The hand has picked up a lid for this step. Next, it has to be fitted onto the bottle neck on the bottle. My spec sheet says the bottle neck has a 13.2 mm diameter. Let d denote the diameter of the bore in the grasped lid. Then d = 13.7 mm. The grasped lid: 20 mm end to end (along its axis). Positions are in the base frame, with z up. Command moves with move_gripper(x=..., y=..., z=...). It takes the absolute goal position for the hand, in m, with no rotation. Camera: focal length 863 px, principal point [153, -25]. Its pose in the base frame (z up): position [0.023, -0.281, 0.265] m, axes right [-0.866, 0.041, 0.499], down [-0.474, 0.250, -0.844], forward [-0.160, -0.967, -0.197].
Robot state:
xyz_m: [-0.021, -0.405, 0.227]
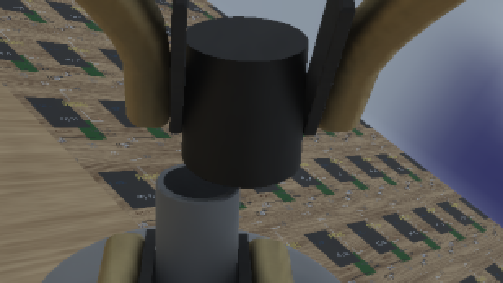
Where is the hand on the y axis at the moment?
-0.405 m
